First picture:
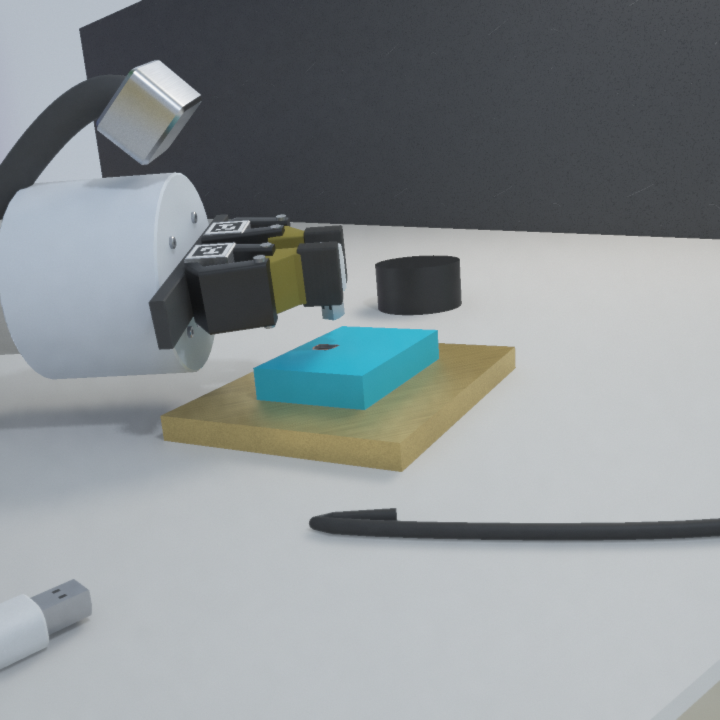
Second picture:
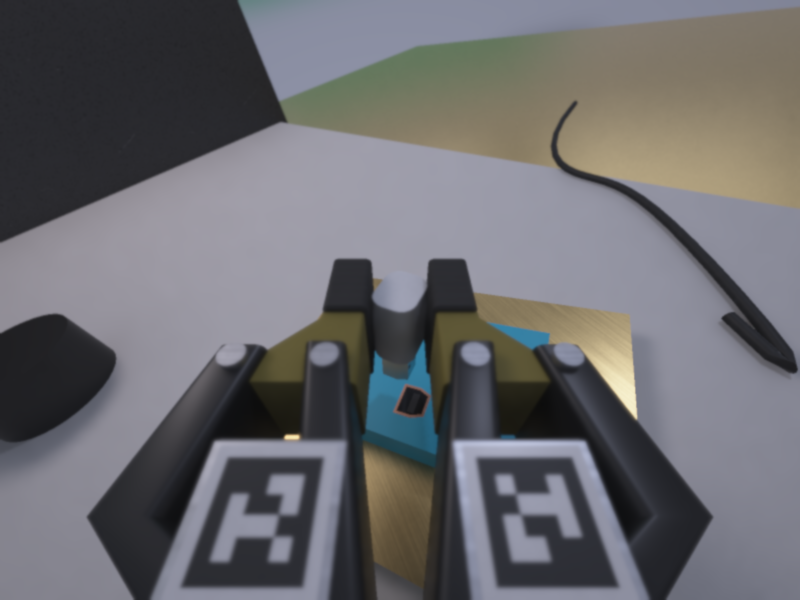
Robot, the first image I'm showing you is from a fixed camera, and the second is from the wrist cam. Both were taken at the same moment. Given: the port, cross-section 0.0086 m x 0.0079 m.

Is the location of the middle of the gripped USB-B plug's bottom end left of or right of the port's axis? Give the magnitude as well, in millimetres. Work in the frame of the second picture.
0 mm

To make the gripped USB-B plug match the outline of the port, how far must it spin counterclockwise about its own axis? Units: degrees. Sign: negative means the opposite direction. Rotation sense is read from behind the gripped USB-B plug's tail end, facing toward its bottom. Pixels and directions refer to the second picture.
2

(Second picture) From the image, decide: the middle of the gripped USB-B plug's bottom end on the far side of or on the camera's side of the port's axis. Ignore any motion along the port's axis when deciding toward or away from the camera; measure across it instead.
Far side

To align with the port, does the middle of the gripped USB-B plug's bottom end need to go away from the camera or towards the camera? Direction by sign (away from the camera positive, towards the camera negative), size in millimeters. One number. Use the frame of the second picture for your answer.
-5

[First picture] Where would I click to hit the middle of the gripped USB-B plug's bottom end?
(332, 316)

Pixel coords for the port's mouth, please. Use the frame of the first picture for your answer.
(324, 347)

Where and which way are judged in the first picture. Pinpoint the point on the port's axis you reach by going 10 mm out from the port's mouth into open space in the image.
(322, 324)

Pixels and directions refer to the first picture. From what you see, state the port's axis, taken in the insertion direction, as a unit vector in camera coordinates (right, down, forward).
[0.08, 0.96, 0.26]

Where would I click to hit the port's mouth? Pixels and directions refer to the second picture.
(413, 401)

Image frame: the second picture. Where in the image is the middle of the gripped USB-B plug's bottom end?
(400, 367)

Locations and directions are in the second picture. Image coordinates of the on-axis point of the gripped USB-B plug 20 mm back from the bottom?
(400, 323)

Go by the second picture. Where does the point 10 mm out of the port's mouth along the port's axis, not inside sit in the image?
(407, 385)

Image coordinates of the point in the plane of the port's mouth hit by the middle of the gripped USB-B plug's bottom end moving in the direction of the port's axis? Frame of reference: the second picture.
(407, 389)

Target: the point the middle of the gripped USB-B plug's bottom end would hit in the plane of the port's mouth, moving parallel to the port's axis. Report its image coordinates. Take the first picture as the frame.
(335, 345)
